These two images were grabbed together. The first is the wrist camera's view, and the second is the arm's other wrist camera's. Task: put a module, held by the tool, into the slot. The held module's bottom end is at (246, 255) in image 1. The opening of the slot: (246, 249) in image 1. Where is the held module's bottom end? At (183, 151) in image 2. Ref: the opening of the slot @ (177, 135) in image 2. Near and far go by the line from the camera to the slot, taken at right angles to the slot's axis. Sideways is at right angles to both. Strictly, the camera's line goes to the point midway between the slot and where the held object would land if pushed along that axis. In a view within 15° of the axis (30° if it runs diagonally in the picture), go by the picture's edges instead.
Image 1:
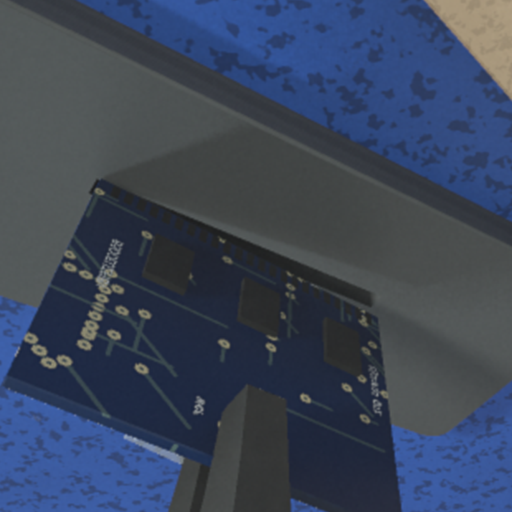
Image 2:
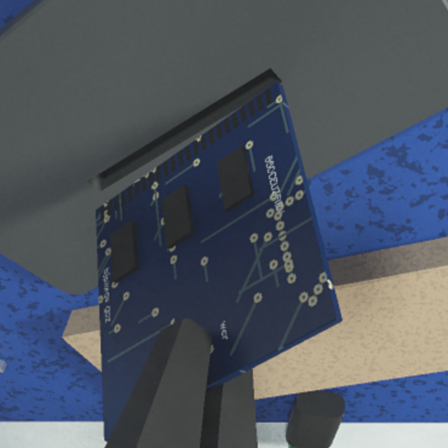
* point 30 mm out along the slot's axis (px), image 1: (232, 399)
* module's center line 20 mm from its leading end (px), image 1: (238, 323)
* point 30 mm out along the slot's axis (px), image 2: (140, 247)
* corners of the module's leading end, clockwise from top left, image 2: (97, 208), (275, 82), (280, 87), (103, 211)
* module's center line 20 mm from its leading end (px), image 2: (194, 232)
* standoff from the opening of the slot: 0.34 cm
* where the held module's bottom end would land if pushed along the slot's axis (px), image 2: (187, 139)
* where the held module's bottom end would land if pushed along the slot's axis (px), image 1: (248, 240)

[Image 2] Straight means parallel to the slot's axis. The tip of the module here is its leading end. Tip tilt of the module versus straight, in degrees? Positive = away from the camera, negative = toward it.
-1.9°

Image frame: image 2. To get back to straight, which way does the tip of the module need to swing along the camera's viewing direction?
Away from the camera

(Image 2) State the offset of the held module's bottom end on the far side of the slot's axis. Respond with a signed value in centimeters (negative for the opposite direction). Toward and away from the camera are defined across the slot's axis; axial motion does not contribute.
0.03

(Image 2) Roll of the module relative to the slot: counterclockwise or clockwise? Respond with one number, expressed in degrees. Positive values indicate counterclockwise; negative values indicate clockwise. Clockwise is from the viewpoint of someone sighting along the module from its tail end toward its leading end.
-0.4

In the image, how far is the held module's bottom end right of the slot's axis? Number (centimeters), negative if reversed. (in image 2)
0.20

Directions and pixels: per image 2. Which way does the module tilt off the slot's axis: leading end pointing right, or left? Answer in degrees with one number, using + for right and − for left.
-17.3

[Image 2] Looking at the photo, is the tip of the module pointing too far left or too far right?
It's pointing too far left.
